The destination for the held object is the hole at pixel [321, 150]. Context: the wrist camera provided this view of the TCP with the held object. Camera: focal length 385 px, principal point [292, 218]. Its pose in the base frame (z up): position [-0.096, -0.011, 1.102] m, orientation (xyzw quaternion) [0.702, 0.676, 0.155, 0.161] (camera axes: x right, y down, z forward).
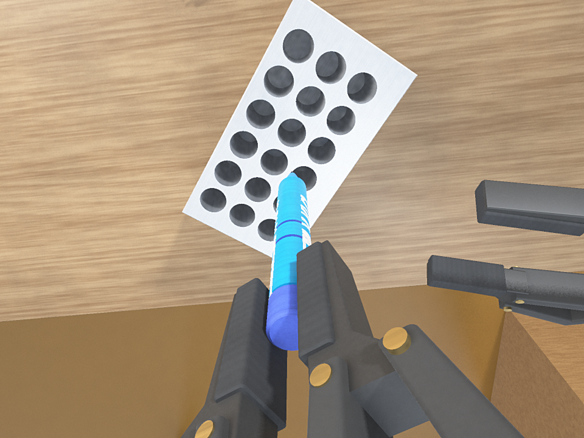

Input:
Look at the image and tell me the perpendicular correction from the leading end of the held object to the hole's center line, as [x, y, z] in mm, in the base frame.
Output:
[-3.3, 18.8, 0.0]
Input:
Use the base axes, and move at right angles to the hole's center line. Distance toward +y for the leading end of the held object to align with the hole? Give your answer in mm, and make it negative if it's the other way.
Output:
18.8
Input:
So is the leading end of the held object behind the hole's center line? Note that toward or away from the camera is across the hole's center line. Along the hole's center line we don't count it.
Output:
Yes
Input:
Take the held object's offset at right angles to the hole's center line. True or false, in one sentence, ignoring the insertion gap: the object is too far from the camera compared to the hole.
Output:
True, it is too far from the camera.
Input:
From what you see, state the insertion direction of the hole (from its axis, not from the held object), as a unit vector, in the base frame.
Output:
[0.00, 0.00, -1.00]
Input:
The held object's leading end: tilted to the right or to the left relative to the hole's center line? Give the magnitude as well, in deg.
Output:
0°
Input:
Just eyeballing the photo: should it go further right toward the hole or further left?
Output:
It should go further right.
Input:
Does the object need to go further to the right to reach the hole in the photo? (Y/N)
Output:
Y
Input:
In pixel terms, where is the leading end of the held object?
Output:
[292, 172]
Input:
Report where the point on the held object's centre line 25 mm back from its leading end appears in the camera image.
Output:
[292, 188]
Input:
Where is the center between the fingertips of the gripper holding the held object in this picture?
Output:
[291, 284]
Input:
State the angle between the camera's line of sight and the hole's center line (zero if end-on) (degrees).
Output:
16
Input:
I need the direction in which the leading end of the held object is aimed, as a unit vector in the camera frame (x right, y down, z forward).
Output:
[0.00, -0.44, 0.90]
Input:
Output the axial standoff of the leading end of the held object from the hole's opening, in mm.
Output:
30.0
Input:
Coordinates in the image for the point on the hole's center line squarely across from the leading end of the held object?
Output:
[325, 165]
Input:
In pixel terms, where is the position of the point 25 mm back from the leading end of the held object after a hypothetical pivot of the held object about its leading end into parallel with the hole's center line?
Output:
[292, 188]
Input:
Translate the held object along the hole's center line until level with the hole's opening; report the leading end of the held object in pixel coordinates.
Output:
[292, 157]
